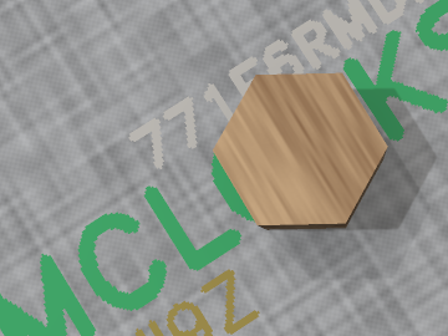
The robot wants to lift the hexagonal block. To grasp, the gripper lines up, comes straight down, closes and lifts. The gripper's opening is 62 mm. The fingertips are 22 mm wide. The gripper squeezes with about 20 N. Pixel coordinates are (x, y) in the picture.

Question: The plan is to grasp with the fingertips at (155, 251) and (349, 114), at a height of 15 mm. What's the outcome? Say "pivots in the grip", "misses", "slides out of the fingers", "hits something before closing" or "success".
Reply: hits something before closing
